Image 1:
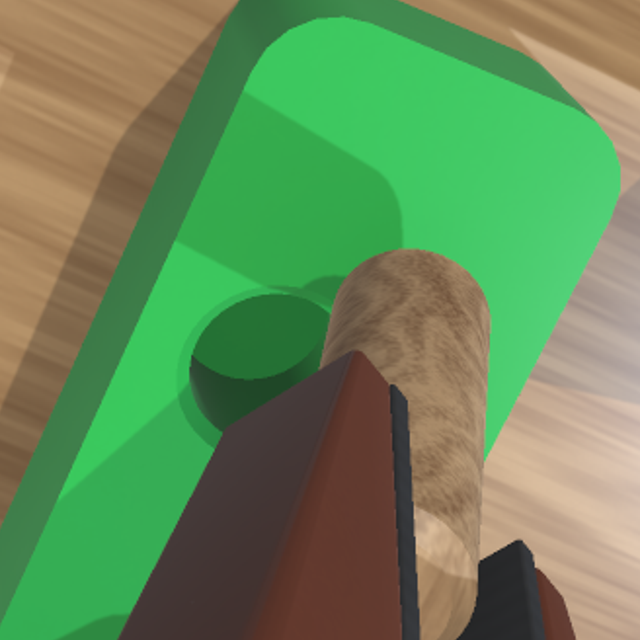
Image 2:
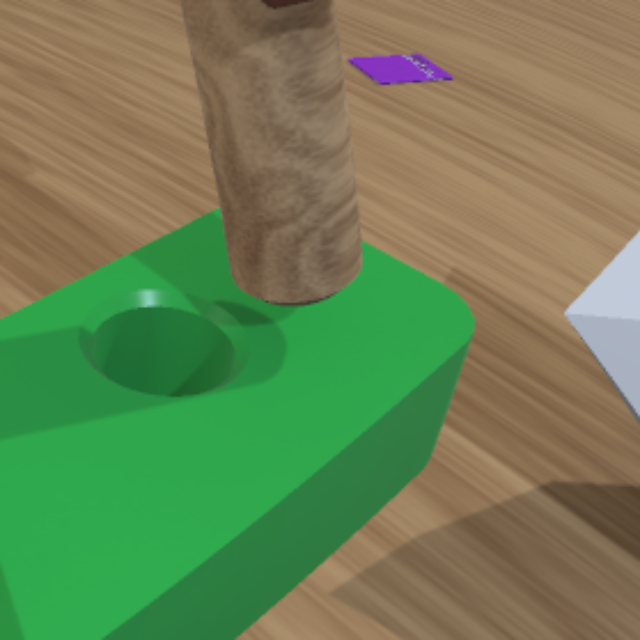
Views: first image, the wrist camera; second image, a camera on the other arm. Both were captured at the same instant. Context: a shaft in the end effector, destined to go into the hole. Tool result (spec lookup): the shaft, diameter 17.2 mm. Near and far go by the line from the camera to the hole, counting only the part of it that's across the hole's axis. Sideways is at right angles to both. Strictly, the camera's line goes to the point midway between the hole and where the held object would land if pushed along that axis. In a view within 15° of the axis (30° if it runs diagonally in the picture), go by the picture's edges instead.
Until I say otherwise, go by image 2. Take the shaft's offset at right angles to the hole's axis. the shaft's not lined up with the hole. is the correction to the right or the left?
to the left

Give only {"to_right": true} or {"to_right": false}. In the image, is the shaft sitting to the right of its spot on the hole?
{"to_right": true}

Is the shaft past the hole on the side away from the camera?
Yes

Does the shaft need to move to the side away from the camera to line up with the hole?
No

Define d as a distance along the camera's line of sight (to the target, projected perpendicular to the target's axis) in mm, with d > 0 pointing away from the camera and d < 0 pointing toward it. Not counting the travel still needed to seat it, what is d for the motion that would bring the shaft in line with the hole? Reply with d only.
-7.7

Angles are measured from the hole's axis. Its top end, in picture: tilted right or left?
left
